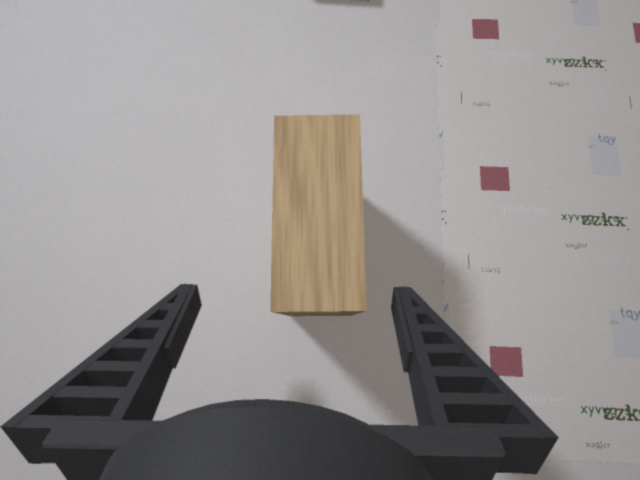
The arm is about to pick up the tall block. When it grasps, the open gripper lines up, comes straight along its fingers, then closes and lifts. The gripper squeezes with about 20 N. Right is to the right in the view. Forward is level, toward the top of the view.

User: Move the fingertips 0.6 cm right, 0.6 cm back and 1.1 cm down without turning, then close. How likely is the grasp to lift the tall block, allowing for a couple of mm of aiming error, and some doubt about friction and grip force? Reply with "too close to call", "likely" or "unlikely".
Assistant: too close to call
